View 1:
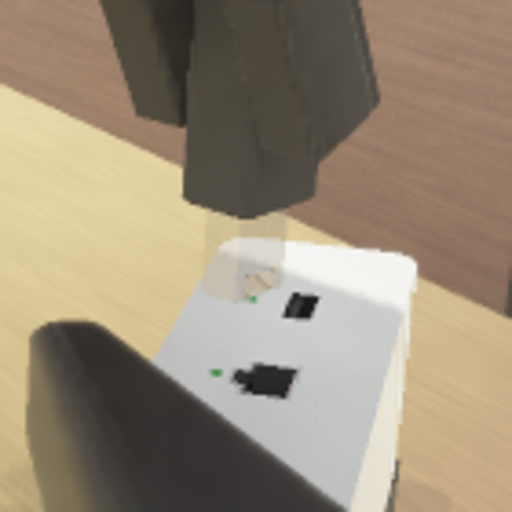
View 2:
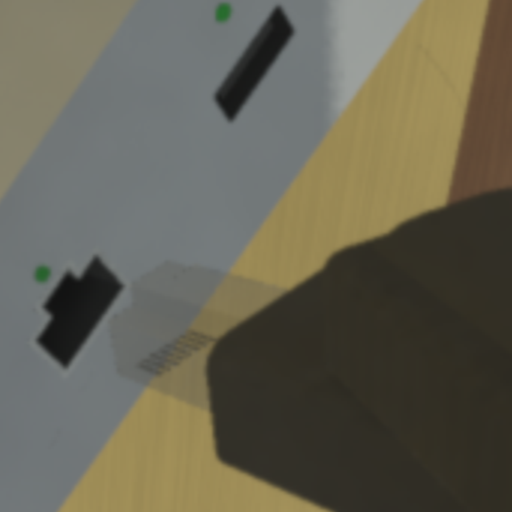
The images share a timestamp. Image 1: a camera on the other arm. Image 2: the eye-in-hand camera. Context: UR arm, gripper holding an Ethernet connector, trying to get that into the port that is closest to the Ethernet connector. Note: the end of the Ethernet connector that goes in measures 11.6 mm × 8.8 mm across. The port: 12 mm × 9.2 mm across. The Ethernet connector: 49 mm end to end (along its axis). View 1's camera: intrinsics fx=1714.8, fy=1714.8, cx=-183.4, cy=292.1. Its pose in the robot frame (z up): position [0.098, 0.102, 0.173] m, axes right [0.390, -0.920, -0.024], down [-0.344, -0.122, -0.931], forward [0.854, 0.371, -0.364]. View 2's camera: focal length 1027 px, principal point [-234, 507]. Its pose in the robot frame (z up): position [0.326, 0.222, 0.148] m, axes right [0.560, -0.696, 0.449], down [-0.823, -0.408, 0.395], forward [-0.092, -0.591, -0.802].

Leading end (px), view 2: [154, 319]
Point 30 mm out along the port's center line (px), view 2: [302, 391]
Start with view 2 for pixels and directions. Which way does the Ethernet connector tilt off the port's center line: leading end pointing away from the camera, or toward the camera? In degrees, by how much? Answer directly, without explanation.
Toward, 0.2 degrees
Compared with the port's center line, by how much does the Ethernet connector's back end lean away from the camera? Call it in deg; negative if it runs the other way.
+0.2
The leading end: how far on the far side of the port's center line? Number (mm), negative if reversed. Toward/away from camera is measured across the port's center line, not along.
-5.1
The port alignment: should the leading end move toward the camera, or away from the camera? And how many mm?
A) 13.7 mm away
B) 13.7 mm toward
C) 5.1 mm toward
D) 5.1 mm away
D
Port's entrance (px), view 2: [80, 313]
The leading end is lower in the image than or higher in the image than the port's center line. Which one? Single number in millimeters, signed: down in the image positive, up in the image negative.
-1.9
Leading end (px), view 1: [241, 289]
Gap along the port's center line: 14.8 mm
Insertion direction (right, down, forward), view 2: [-0.45, -0.39, 0.80]
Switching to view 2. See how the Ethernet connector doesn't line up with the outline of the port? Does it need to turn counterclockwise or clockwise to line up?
counterclockwise
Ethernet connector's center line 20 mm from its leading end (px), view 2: [328, 377]
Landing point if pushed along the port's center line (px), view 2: [56, 287]
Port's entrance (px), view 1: [269, 380]
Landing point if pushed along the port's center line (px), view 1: [235, 375]
